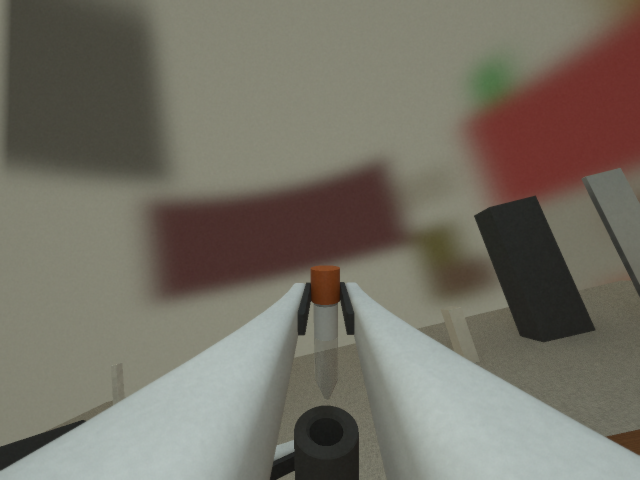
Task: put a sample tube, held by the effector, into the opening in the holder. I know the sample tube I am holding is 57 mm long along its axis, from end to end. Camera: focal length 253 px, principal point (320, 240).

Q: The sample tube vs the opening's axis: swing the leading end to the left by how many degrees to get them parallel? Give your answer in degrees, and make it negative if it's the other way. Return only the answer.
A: 0
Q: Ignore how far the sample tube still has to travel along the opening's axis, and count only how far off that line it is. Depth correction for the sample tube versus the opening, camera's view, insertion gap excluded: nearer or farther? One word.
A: nearer
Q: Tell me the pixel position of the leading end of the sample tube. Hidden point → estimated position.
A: (326, 397)
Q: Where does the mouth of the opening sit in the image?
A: (326, 428)
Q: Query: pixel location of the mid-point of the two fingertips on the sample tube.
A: (325, 290)
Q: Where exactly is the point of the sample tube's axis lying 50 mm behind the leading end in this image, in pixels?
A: (325, 285)
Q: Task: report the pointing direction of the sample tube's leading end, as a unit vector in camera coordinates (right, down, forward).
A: [0.01, 1.00, 0.08]
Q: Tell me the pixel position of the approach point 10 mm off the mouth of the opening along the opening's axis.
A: (325, 404)
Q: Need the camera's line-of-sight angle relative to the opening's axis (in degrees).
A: 49°
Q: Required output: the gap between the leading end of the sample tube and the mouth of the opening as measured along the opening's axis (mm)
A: 5 mm
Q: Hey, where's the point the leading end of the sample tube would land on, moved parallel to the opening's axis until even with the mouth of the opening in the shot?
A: (327, 408)
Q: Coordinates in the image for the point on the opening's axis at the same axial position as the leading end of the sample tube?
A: (326, 416)
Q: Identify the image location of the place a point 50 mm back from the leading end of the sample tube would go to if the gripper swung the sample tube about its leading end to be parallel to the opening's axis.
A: (325, 285)
